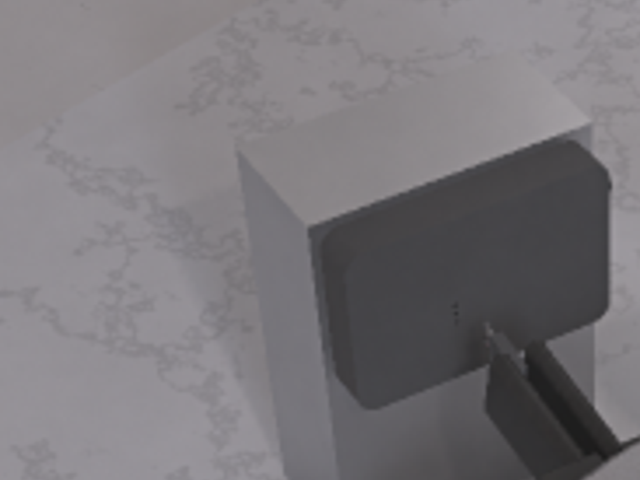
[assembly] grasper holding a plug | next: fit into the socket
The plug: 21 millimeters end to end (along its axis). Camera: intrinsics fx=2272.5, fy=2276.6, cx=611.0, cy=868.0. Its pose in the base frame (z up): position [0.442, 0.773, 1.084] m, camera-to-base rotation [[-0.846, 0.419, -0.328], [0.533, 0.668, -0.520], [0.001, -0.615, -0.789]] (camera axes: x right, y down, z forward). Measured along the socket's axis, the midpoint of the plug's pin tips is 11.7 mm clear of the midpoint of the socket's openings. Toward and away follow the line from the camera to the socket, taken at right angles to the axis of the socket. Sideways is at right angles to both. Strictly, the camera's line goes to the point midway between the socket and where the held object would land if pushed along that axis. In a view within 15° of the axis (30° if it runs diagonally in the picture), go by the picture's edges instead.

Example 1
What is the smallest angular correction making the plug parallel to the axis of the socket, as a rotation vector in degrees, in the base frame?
[1, 0, 6]
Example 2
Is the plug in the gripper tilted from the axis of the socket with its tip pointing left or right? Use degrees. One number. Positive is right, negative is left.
6
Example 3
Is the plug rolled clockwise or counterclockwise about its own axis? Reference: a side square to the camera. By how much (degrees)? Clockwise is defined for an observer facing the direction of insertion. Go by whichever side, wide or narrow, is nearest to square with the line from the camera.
Unclear from this view: probably between 60° clockwise and 13° clockwise. I'd look again from closer, or from another side.
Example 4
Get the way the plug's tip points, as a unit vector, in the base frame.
[-0.11, -0.99, 0.01]
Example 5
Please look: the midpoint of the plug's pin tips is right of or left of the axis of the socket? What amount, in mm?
right, 2 mm
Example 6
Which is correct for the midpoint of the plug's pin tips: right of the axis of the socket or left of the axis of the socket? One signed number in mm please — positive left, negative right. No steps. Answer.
-2
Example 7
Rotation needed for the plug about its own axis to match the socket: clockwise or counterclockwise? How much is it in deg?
Can't tell exactly from this view: probably between 18° clockwise and 29° counterclockwise. A closer look or another angle would help.
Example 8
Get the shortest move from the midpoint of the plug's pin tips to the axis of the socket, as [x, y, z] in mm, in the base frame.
[1.8, 0.0, -1.7]
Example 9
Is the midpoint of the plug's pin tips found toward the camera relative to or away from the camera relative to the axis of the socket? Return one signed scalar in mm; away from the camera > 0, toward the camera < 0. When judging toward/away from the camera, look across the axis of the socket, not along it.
-1
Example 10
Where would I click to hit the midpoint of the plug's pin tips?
(485, 332)
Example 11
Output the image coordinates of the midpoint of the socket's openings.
(456, 314)
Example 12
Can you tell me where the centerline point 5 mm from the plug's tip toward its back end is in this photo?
(493, 344)
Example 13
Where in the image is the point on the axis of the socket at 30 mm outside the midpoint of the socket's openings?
(517, 381)
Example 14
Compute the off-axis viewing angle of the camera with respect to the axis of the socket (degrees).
46°
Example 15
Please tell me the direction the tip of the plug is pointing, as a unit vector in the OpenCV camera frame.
[-0.44, -0.72, 0.54]
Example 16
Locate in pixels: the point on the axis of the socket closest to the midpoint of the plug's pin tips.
(479, 339)
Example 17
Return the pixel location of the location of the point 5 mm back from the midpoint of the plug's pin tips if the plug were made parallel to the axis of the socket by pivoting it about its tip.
(495, 343)
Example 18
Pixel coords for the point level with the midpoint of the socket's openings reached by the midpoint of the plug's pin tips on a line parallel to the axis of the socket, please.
(461, 306)
